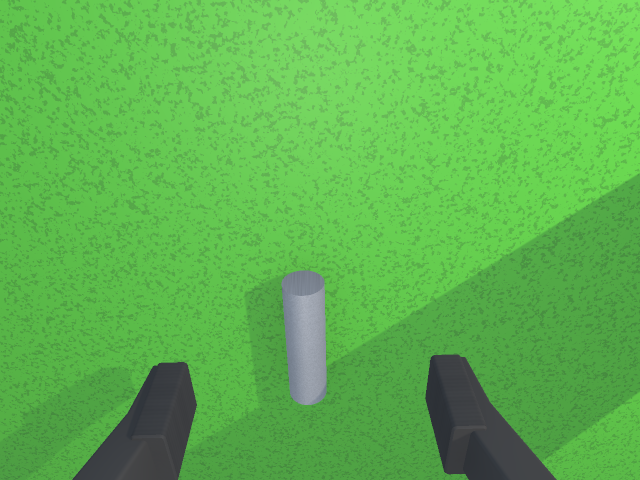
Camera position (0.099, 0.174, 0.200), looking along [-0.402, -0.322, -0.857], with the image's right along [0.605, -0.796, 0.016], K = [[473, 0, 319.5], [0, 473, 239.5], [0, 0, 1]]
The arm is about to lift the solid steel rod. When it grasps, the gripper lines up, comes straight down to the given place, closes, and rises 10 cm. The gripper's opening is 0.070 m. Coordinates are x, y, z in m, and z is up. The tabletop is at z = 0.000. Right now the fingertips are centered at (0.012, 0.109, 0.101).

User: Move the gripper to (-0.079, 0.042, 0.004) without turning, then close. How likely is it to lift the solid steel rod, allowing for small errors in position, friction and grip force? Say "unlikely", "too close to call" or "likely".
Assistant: too close to call
